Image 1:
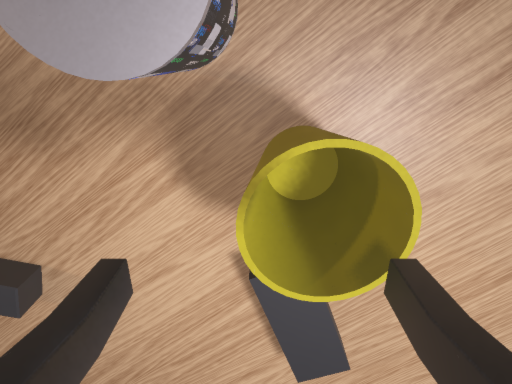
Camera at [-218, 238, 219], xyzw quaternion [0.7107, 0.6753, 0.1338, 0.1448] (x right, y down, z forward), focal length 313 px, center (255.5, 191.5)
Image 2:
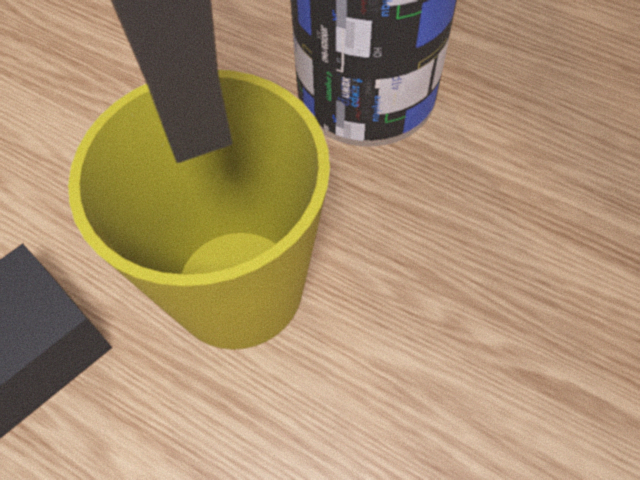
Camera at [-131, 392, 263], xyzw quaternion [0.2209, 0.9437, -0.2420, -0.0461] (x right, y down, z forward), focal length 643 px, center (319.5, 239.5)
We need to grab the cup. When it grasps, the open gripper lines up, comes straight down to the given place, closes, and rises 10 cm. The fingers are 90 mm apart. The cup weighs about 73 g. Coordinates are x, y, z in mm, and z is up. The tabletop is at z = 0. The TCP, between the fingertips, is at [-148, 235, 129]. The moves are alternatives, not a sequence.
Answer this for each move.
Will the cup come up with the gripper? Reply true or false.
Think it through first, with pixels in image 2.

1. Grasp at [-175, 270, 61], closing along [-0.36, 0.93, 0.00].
Open fingertips: [210, 131] and [384, 269]
Their height above the table: 61 mm
Way in: a finger hits the cup at [198, 71].
Answer: false

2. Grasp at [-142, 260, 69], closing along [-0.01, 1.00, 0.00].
Open fingertips: [153, 109] and [245, 299]
Their height above the table: 69 mm
Way in: a finger hits the cup at [230, 269].
Answer: false

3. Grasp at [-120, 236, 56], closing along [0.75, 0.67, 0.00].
Open fingertips: [63, 291] and [182, 107]
Their height above the table: 56 mm
Way in: clear.
The fingers overlap it by 38 mm from their tips.
They meet a corner or a slope.
That's too steep for friction to hold.
Answer: false

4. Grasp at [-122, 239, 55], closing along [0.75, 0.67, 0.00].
Open fingertips: [71, 294] and [189, 109]
Their height above the table: 55 mm
Way in: clear.
The fingers overlap it by 39 mm from their tips.
They meet a corner or a slope.
That's too steep for friction to hold.
Answer: false

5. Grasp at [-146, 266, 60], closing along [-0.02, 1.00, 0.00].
Open fingertips: [173, 132] and [270, 319]
Their height above the table: 60 mm
Way in: clear.
The fingers overlap it by 34 mm from their tips.
Width at the pads: 80 mm
Once gripped, the pads press on it about 10° from head-on.
Weight: about 73 g
Center of mass: [223, 240], 2 mm horizontally from the middle of where it's gripped
The pads can hold that.
Answer: true

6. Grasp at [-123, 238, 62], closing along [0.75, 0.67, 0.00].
Open fingertips: [67, 285] and [188, 98]
Their height above the table: 62 mm
Way in: clear.
The fingers overlap it by 32 mm from their tips.
They meet a corner or a slope.
That's too steep for friction to hold.
Answer: false
